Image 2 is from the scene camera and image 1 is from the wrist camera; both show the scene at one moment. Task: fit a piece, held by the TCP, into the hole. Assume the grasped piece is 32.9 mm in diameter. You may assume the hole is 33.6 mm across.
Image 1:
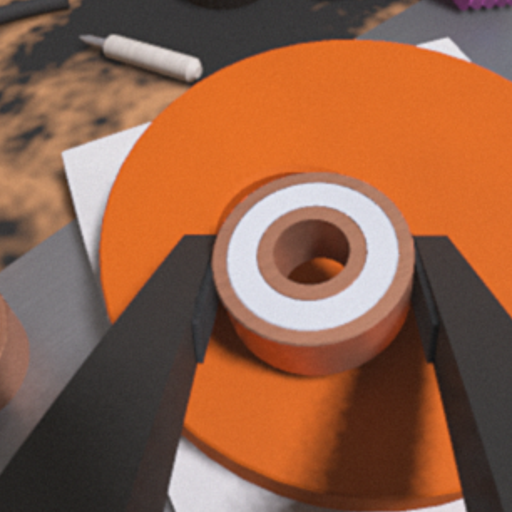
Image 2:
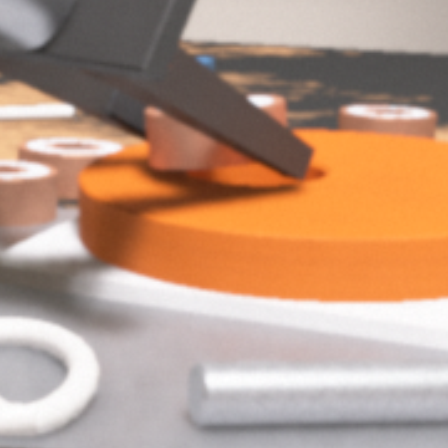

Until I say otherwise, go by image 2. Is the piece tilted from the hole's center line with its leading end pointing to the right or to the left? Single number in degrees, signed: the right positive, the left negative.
6

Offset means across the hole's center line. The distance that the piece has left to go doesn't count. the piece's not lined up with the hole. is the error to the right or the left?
to the left

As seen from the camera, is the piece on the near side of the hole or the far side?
near

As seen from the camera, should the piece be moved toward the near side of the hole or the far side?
far

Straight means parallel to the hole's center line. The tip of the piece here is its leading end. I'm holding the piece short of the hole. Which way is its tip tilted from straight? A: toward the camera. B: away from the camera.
A

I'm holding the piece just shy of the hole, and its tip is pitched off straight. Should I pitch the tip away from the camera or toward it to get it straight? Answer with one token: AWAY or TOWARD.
AWAY

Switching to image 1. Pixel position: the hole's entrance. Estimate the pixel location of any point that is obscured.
(298, 233)

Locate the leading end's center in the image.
(318, 288)

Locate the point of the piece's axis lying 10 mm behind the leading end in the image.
(313, 259)

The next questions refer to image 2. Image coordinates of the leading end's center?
(218, 158)

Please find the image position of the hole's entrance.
(255, 168)

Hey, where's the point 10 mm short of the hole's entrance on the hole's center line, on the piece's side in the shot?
(256, 128)

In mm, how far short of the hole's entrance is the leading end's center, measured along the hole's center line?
5 mm

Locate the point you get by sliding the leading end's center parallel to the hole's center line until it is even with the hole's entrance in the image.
(218, 179)

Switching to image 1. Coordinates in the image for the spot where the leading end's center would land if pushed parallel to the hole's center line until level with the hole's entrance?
(317, 302)
